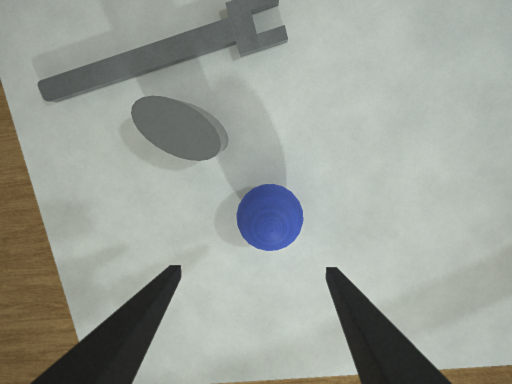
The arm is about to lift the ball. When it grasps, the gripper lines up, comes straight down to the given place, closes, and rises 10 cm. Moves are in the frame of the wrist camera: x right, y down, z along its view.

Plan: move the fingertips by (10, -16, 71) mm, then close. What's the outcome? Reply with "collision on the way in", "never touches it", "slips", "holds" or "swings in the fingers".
slips

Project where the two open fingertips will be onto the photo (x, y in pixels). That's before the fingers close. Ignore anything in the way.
(221, 220) and (314, 221)

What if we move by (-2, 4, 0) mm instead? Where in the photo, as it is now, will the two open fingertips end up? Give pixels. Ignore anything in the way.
(177, 279) and (322, 281)

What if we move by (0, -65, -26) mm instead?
(162, 113) and (343, 113)

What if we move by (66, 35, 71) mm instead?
(300, 292) and (394, 294)

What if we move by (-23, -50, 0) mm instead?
(130, 162) and (274, 163)
